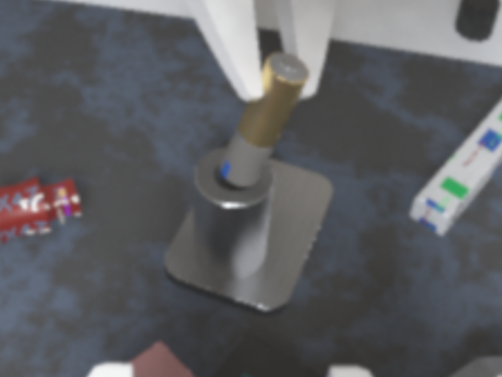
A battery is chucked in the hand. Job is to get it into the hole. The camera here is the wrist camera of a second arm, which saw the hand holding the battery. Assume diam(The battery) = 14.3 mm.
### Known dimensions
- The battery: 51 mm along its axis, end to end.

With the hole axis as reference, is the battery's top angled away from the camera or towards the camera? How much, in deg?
1° away
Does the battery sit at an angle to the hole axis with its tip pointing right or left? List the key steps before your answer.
Tip at (239, 171)
50 mm back along its center line: (288, 67)
If it were straight, that would be at (247, 62)
The difference has a component of 41.8 px right
At about 3.24 px/mm, that's 41.8 / 3.24 = 12.9 mm
Its top leans asin(12.9 / 50) = 15° that way, so its tip points left
Answer: Left
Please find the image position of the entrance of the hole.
(234, 175)
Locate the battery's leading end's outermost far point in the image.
(240, 156)
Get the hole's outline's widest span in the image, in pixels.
42
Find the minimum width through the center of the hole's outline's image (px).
31
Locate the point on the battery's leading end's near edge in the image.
(238, 186)
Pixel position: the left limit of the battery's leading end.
(219, 166)
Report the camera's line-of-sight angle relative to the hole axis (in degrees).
42
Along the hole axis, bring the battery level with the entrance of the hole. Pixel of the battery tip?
(238, 176)
